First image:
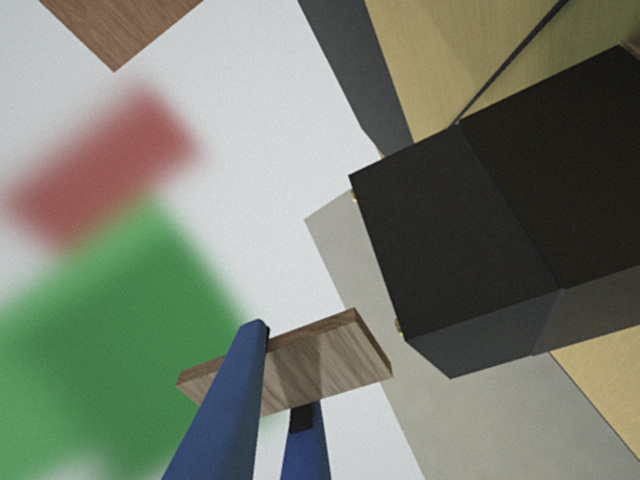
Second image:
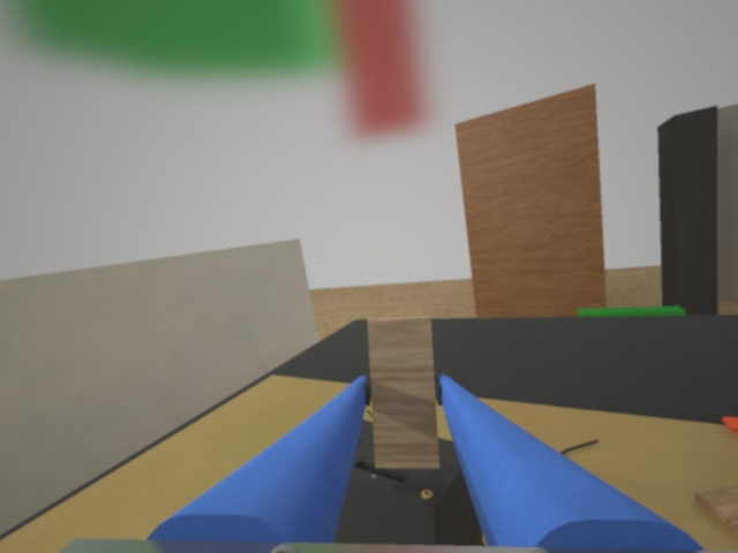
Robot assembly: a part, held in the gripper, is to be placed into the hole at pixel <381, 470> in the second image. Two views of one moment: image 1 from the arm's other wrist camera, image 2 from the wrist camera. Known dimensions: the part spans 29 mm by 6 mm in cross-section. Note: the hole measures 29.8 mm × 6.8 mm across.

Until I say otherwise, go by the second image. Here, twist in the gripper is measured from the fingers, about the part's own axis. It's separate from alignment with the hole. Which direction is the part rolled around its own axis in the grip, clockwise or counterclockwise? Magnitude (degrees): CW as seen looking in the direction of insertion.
Clockwise, 3°
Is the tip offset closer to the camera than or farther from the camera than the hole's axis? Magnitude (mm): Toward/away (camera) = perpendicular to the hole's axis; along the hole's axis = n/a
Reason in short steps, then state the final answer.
The second image: tip at (407, 464), hole at (381, 470)
The first image: tip at (375, 343), hole at (413, 324)
Let g be the gap along the axis, d the offset away from the second image's camera, and s the offset to the right in the second image
s ≈ 12.7 mm
In the second image it looks 1.6 mm out along the axis: 0.87 g + 0.49 d - 0.02 s = 1.6
In the first image it looks 1.8 mm across the axis (down is positive): -0.68 d - 0.74 s = 1.8
Solving: g = 11.4 mm, d = -16.5 mm
=> Closer, 16.5 mm
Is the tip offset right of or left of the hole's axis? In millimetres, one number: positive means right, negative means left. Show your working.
Tip at (407, 464), hole at (381, 470)
Gap along the axis ≈ 11.2 mm
Pushed straight in, it lands at (408, 489)
Its miss has a component of 26.3 px right
Scale that way ≈ 2.06 px/mm
Offset = 26.3 / 2.06 = 12.8 mm
=> +12.8
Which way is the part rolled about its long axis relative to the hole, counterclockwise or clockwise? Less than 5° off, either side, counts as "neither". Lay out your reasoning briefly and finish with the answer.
Across its tip, its midline runs from (376, 464) to (439, 465)
Matched to the hole, that would run from (380, 457) to (436, 473)
So it's rolled about 27° counterclockwise
=> Counterclockwise
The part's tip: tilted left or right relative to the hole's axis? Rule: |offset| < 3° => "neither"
neither
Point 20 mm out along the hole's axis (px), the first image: (362, 341)
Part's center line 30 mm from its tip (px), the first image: (292, 371)
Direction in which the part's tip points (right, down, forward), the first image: [0.88, -0.39, -0.27]
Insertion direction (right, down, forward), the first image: [0.89, -0.39, -0.25]
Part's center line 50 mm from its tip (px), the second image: (401, 355)
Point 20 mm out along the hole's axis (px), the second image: (379, 430)
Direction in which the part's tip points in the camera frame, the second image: [0.05, 1.00, -0.03]
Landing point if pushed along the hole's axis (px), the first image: (409, 332)
